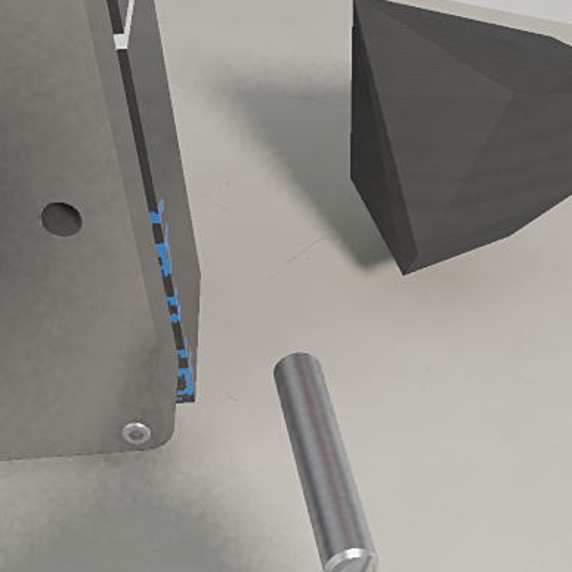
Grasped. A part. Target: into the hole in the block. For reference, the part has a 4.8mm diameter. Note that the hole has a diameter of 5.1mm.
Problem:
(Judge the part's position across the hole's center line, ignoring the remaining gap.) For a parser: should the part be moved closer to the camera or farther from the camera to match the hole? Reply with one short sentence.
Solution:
It should be moved farther from the camera.

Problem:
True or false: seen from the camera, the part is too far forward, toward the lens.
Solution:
True

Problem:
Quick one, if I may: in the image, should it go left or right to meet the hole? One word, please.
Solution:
left

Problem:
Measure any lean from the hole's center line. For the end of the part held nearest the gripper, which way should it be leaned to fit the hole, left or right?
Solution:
left
